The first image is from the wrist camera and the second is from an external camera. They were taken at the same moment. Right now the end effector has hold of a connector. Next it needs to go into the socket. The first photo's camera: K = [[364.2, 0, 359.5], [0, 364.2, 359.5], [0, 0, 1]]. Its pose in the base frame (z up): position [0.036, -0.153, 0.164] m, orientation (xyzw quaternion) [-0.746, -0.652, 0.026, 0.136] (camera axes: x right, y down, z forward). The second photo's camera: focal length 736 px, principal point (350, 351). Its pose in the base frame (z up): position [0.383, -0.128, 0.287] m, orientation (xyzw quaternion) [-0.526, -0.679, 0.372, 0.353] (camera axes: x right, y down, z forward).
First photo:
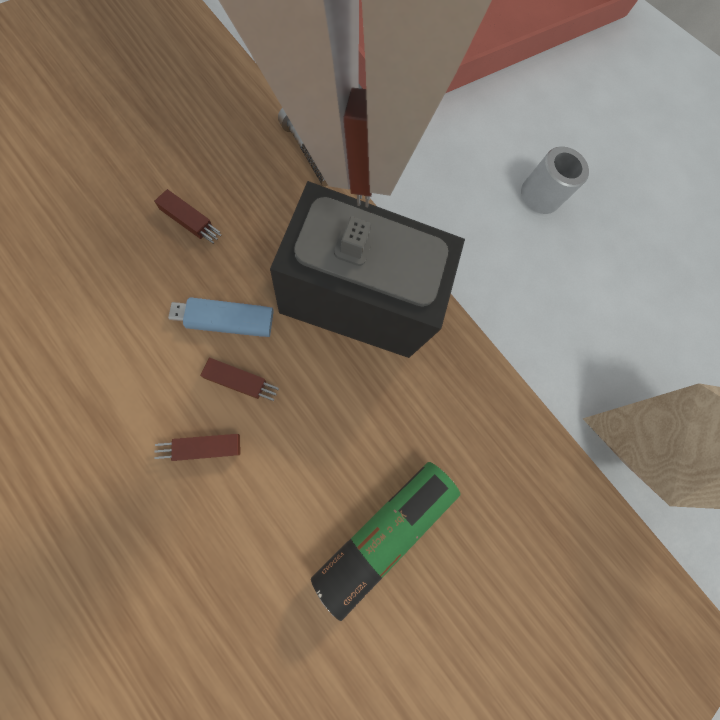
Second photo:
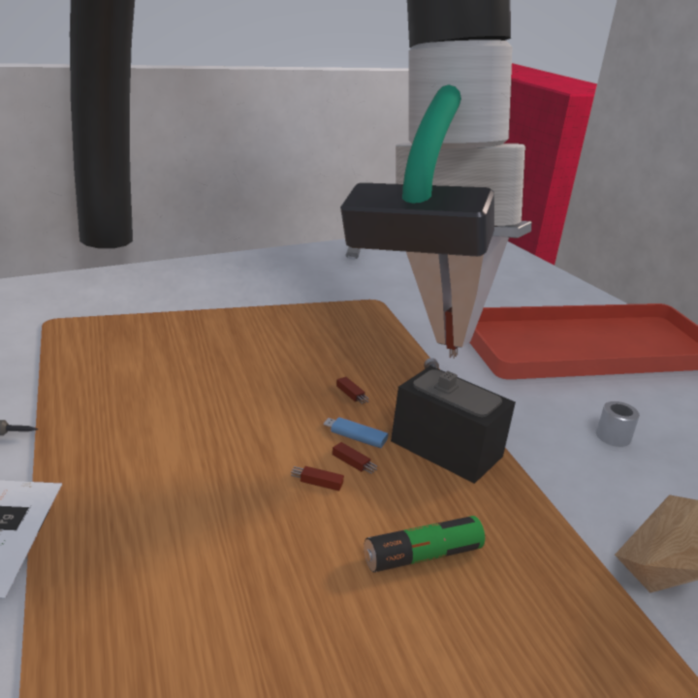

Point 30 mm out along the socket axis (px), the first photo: (372, 164)
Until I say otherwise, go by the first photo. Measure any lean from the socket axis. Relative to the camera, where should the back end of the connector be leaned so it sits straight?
Away from the camera
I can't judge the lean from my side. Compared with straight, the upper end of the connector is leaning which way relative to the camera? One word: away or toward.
toward
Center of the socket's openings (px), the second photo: (448, 375)
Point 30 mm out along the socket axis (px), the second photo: (455, 333)
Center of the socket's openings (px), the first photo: (357, 231)
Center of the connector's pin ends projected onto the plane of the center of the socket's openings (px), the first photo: (359, 222)
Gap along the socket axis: 12 mm
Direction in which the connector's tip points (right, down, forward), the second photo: [0.08, 0.90, 0.42]
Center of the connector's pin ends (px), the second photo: (453, 356)
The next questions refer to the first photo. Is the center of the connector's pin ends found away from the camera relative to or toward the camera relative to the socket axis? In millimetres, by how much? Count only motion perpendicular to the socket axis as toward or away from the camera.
Away, 3 mm
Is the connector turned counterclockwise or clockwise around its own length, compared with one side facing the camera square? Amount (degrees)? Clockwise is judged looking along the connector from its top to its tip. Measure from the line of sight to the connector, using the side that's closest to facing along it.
Clockwise, 14.0°
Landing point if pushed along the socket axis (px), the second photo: (450, 373)
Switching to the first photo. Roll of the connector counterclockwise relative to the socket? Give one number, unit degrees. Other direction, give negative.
5.4
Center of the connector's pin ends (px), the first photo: (364, 198)
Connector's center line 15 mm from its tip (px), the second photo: (453, 334)
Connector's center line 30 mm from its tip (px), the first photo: (360, 111)
